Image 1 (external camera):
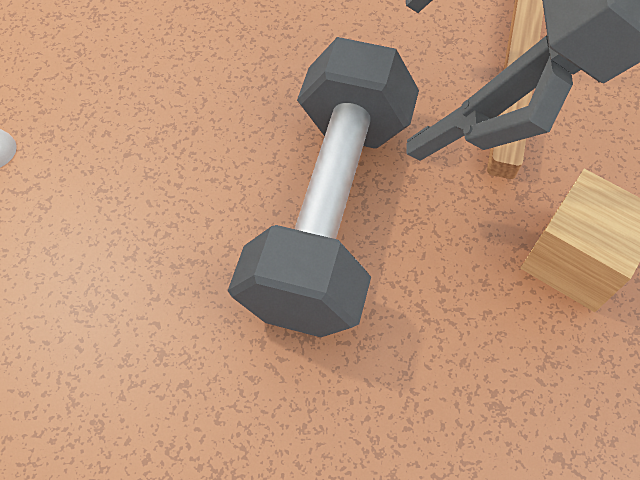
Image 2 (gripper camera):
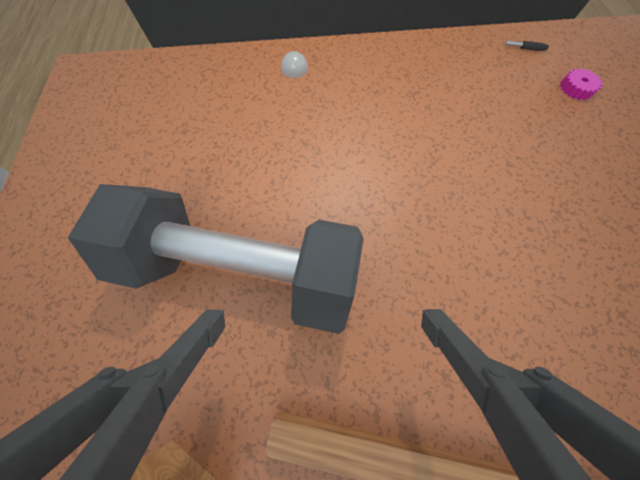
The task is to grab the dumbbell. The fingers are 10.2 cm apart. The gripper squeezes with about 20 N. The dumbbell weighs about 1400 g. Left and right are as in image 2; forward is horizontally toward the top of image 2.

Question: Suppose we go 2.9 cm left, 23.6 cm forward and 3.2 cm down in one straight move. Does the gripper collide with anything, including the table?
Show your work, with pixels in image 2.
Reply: Path of the gripper's tip: [322, 318] to [291, 65]
Height above the table: 5.8 cm to 2.6 cm
Nothing is in the way.
Answer: No
